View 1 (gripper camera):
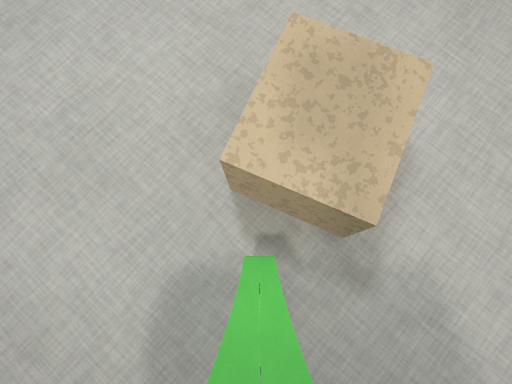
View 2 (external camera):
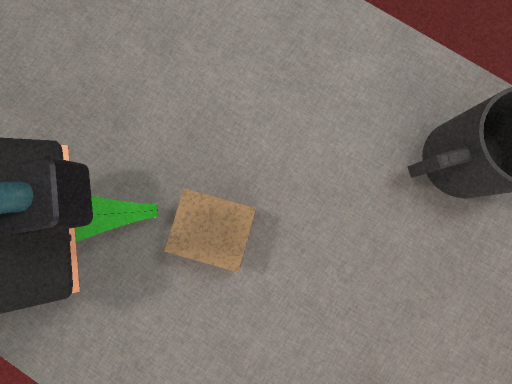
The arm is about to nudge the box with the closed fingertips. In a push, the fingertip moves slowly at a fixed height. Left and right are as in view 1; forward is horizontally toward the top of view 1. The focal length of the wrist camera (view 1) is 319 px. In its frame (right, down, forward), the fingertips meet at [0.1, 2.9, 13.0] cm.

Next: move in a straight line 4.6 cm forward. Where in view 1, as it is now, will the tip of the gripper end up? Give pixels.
[258, 155]

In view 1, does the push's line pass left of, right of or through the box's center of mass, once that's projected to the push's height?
Left of it

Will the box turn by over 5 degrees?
Yes.

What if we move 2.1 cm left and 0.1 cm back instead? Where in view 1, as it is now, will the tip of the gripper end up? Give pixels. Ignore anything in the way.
[207, 264]

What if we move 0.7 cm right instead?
[276, 262]

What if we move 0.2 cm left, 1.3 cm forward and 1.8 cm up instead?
[254, 225]

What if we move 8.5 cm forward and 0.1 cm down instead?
[258, 77]
